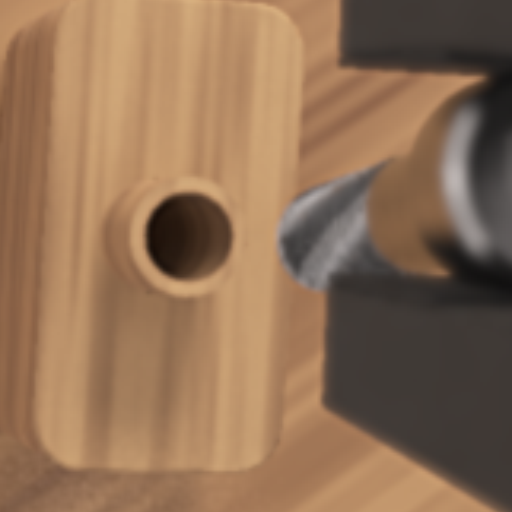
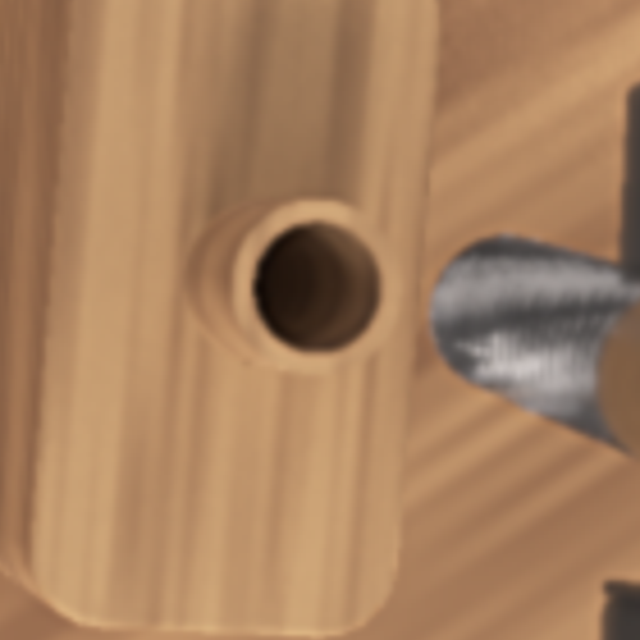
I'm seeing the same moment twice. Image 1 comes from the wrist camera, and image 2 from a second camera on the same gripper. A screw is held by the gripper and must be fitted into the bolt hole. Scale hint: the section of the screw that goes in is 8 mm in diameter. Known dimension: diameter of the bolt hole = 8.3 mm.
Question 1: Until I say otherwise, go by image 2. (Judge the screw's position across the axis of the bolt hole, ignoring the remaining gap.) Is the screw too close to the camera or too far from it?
Too close

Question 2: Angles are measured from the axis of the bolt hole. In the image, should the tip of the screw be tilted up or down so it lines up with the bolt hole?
down

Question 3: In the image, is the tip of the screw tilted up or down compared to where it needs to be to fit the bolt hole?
up

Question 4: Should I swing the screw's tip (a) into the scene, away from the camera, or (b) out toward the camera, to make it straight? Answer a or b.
a
